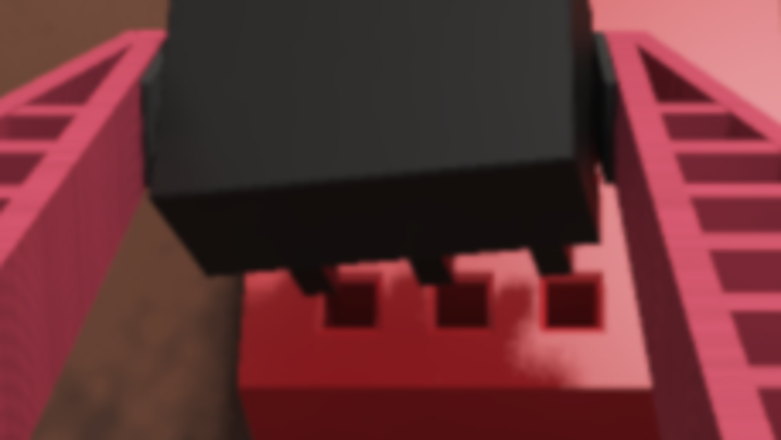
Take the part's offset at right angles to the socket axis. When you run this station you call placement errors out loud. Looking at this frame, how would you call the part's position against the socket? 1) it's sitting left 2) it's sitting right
1

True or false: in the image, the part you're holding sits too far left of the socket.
True

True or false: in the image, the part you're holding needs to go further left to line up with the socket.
False

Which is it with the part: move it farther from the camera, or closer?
Move it farther from the camera, 2.9 mm.

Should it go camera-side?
No.

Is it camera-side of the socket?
Yes.

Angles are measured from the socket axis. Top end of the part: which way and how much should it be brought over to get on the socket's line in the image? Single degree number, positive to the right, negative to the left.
11°

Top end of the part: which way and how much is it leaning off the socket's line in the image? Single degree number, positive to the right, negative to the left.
-11°

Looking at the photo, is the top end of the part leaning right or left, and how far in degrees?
Left, 11°
